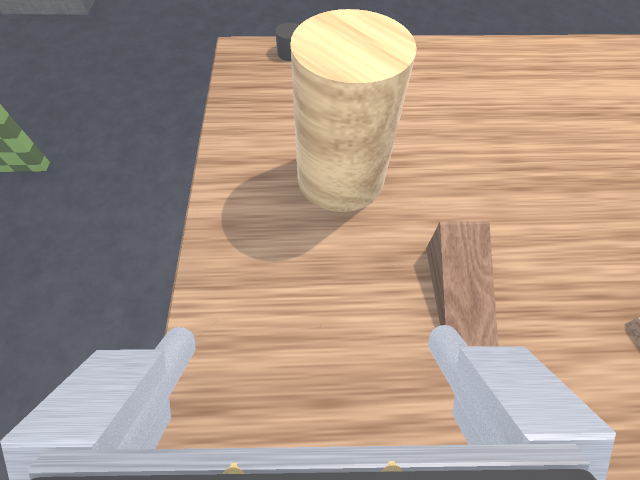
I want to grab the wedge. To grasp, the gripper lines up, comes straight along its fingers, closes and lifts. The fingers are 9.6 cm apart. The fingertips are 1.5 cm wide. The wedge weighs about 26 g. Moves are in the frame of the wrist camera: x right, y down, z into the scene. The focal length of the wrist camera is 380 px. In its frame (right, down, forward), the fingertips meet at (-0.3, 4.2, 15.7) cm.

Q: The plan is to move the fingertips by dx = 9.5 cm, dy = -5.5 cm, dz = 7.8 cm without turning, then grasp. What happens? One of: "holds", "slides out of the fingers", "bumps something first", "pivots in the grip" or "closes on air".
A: closes on air

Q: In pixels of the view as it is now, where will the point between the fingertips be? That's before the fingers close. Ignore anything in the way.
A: (467, 219)
